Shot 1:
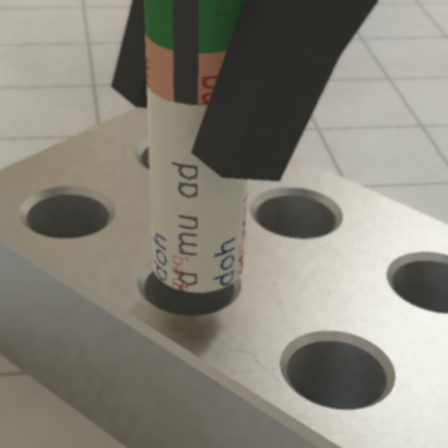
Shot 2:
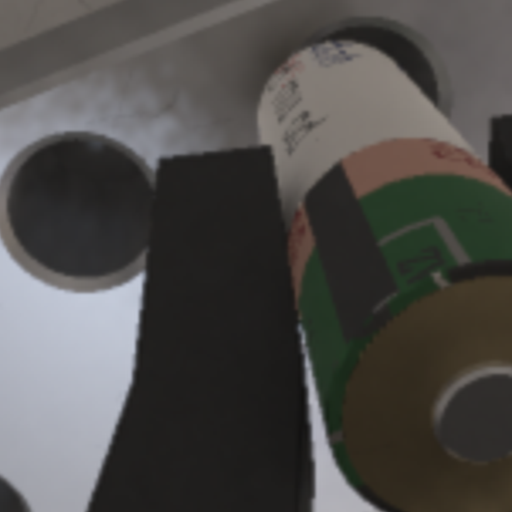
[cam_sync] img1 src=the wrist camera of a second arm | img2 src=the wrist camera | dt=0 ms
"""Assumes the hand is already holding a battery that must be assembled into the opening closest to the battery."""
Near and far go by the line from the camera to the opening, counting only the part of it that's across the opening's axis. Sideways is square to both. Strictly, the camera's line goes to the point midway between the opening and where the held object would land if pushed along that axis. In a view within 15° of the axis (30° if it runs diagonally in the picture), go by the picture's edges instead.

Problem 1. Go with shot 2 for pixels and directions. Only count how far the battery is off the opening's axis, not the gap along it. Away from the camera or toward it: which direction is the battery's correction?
Away from the camera.
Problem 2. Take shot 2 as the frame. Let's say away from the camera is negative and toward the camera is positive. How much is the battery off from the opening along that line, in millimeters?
+2 mm
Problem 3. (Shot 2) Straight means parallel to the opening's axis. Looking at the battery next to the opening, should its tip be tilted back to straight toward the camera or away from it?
Its tip should be tilted back toward the camera.
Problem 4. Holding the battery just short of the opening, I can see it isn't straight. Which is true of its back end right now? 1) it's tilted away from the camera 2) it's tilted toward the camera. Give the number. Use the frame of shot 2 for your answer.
2
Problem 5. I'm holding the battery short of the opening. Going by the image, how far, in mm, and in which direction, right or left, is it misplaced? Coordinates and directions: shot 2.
4 mm, left
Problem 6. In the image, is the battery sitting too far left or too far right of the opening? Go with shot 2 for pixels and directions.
Left
